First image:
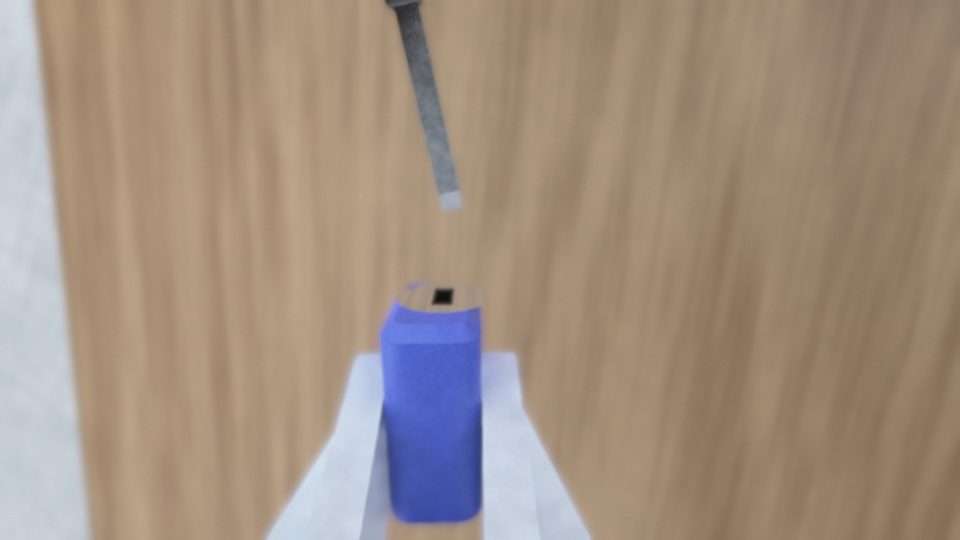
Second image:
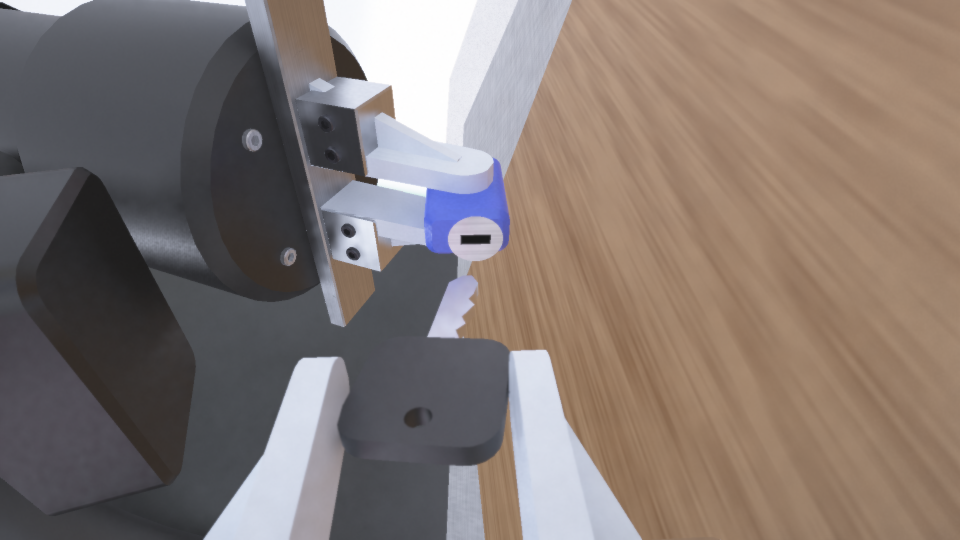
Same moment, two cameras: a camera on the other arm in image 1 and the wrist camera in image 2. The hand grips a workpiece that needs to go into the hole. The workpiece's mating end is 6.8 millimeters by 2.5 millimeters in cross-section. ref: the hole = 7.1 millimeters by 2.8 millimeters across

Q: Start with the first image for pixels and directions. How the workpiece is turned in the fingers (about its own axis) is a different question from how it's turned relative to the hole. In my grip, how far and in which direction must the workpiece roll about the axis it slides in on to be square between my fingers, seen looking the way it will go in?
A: 3° clockwise

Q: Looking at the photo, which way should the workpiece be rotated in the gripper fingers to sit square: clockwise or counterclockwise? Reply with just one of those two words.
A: clockwise

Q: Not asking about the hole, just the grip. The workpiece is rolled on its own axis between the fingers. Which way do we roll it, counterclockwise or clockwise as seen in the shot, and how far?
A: Clockwise, 3°

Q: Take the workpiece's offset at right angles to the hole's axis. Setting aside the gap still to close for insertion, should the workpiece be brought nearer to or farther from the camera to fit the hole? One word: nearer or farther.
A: farther

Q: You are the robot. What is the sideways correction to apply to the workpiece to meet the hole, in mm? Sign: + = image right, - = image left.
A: -1.5 mm

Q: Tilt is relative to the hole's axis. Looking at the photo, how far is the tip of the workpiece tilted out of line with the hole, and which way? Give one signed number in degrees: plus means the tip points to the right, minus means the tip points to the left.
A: 11°

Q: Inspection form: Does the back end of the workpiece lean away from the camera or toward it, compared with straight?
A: The back end leans 10° toward the camera.

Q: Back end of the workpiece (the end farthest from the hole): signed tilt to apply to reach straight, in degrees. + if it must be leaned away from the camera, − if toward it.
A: 10°

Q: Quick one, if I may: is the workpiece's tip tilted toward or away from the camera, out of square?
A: Away

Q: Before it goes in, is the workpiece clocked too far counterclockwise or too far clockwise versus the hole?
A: counterclockwise
